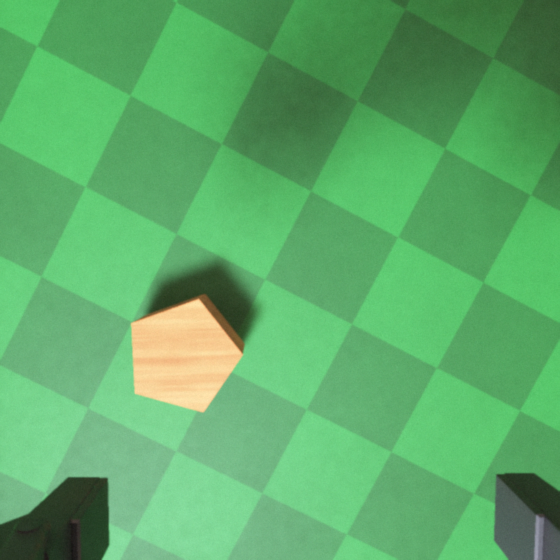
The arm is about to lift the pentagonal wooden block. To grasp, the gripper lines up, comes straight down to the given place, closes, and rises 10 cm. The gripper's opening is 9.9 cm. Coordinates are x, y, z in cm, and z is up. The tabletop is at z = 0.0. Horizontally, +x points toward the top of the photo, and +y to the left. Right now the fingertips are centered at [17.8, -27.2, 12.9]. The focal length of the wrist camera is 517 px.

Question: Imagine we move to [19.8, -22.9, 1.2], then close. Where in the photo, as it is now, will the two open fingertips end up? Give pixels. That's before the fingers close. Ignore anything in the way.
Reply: [89, 344] and [298, 343]

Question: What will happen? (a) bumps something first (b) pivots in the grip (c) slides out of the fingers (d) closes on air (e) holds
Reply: e
